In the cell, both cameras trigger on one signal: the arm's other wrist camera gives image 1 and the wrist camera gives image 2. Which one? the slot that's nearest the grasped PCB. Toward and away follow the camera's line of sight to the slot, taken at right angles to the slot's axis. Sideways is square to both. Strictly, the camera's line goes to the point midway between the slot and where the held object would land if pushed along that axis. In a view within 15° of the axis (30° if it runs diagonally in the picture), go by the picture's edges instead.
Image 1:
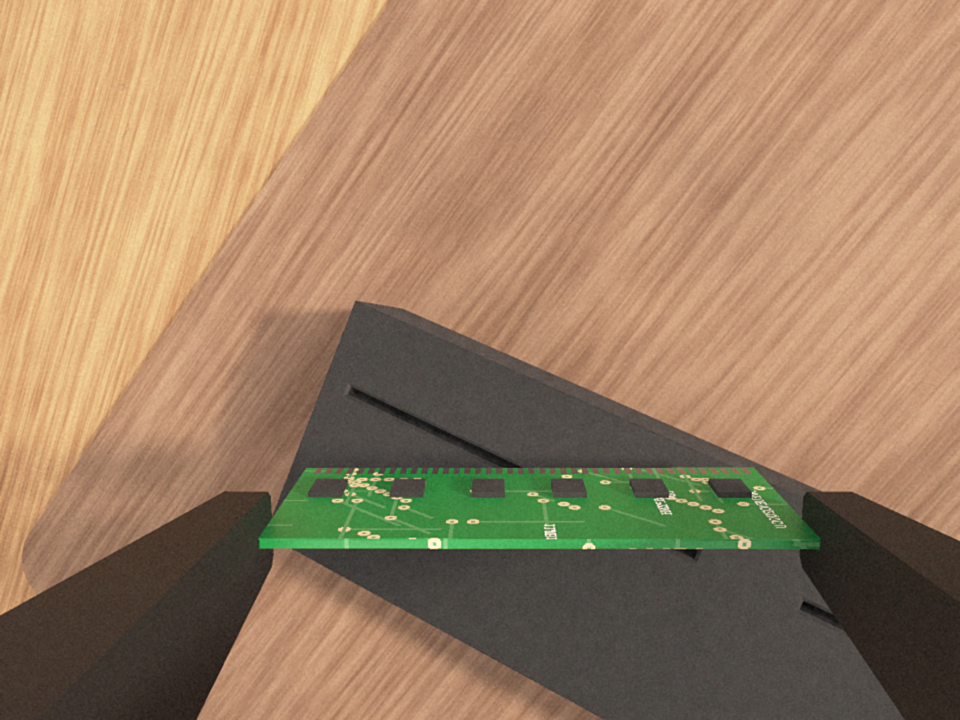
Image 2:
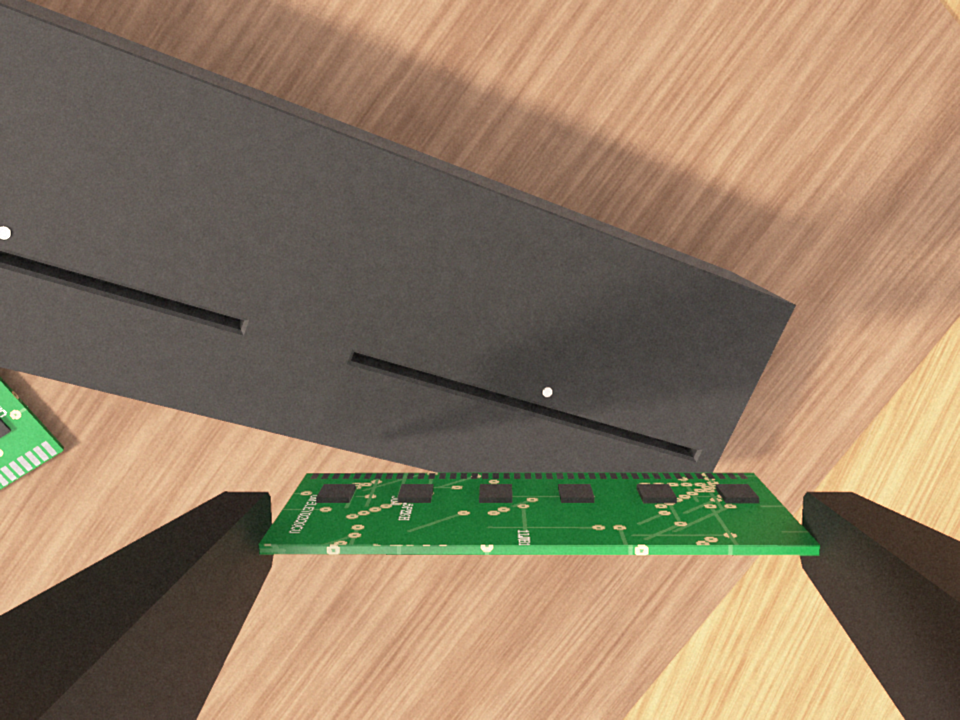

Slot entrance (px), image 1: [511, 467]
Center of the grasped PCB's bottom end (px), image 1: [529, 471]
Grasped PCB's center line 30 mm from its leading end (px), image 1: [536, 528]
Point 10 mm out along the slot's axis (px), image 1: [498, 472]
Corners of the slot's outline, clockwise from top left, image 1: [355, 389], [690, 547], [686, 556], [352, 397]
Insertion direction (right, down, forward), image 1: [0.30, 0.01, 0.95]
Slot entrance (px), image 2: [539, 410]
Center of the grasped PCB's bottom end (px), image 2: [529, 476]
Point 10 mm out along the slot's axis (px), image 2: [555, 430]
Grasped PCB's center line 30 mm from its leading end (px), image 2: [536, 534]
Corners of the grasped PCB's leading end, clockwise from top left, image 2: [317, 472], [742, 472], [742, 480], [317, 480]
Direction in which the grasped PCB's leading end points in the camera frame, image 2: [0.02, -0.18, 0.98]
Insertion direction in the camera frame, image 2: [-0.27, -0.35, 0.89]
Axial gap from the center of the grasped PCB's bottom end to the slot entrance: 23.6 mm
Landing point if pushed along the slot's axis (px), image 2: [493, 424]
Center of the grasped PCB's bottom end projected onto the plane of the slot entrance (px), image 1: [557, 460]

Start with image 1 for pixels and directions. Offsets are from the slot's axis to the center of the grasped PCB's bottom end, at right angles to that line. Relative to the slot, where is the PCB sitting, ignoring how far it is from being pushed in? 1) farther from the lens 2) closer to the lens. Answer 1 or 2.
2

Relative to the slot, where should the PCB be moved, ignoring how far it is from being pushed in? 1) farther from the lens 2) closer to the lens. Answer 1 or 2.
1

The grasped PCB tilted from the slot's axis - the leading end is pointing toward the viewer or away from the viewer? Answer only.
Away

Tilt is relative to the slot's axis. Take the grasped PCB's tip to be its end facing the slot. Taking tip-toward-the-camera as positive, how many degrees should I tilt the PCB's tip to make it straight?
11.4 degrees

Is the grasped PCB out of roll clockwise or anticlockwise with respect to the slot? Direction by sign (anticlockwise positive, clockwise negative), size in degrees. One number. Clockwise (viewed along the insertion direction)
21.5

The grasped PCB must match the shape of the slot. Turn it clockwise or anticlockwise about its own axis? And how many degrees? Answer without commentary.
Clockwise, 21.5 degrees

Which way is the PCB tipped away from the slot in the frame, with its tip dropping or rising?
rising
